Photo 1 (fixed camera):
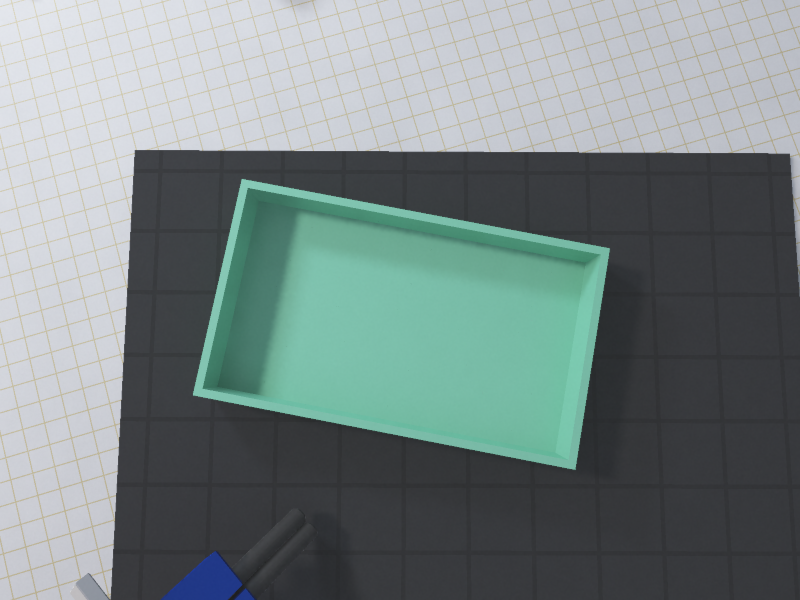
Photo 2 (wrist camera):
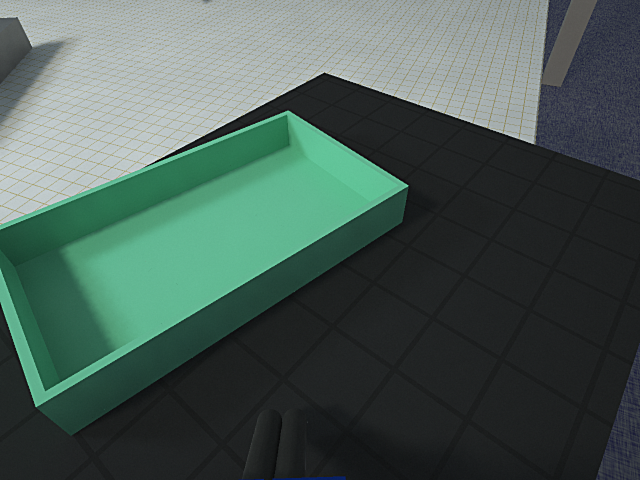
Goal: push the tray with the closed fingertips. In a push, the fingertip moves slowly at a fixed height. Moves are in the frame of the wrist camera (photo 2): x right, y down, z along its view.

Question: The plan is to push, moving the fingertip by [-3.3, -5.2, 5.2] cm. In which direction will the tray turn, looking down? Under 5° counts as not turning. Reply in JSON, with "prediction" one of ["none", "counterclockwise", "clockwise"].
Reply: {"prediction": "none"}
